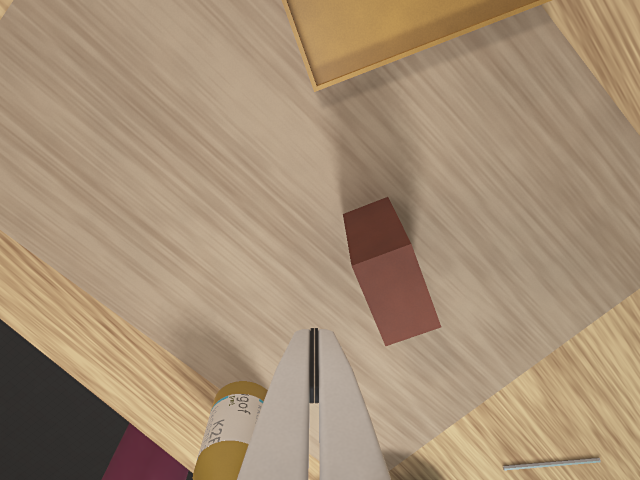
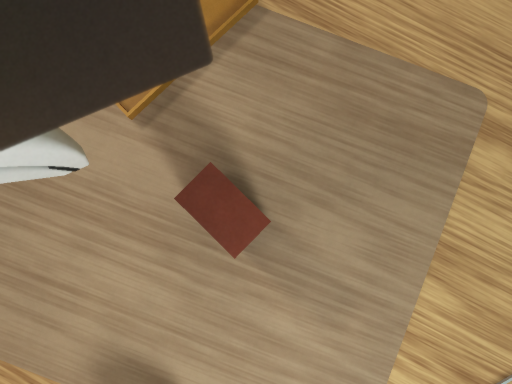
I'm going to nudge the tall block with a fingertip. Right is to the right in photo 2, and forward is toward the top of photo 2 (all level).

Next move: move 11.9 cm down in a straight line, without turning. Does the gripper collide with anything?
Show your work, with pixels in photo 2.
Path of the gripper's tip: (74, 164) to (142, 183)
Height above the table: 17.7 cm to 5.8 cm
Nothing is in the way.
Answer: No
